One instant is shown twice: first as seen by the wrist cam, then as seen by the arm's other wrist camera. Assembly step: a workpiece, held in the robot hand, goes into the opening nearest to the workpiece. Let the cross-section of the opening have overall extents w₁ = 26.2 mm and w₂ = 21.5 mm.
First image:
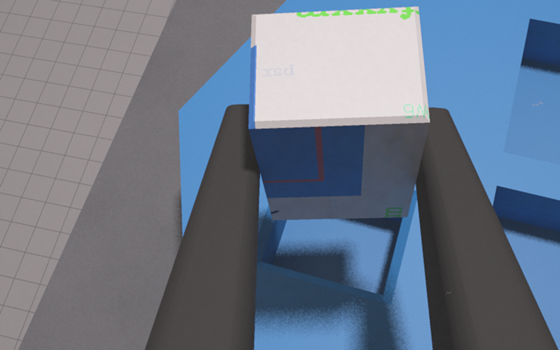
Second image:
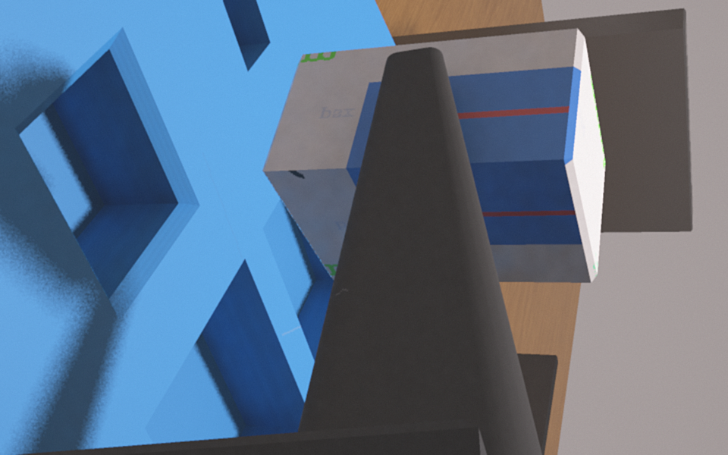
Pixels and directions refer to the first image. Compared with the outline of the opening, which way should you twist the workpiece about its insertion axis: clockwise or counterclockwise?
Twist it clockwise.
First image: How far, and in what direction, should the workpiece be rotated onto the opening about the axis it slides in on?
17 degrees clockwise
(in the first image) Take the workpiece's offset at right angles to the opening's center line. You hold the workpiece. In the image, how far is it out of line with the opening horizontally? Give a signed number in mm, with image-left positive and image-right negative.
-0.9 mm
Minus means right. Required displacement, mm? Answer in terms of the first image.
0.9 mm
